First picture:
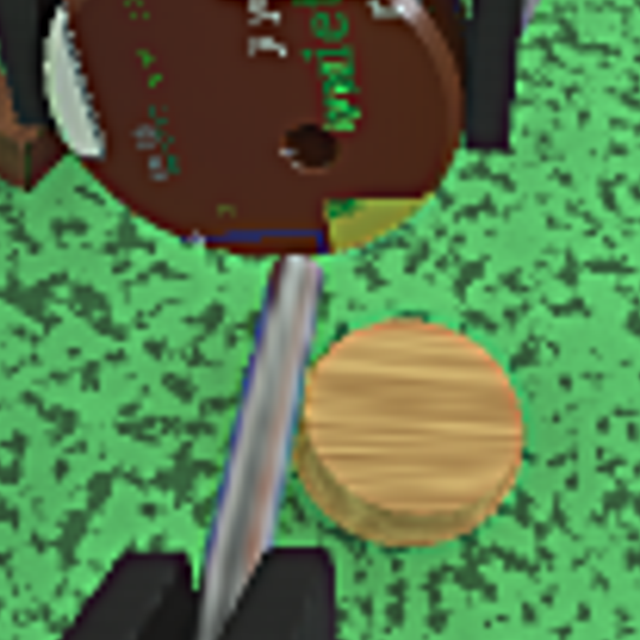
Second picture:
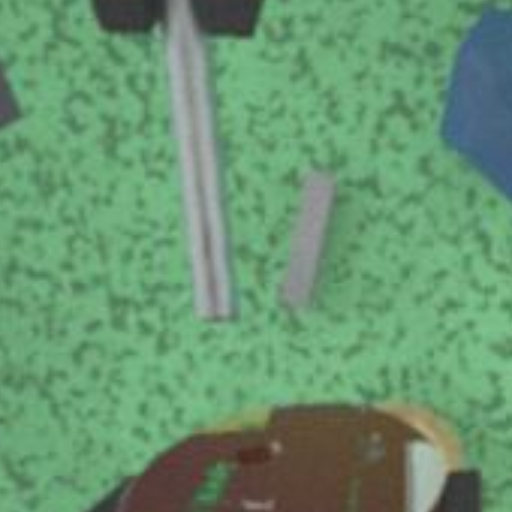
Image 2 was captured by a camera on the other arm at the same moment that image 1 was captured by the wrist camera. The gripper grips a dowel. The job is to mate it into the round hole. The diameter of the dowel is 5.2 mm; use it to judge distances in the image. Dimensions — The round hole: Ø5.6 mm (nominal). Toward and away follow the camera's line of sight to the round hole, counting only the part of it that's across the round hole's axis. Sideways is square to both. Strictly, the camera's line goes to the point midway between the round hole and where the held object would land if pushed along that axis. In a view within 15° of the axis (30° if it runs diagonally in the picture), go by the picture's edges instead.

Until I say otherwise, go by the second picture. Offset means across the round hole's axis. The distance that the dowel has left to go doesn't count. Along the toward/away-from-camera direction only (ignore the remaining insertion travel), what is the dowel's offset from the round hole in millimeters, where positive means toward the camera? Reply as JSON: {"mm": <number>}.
{"mm": 1.5}

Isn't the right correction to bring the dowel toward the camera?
No

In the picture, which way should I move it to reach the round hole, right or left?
right

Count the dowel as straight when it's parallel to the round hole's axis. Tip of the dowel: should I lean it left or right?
Right.

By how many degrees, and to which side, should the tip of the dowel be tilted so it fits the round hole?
2° to the right
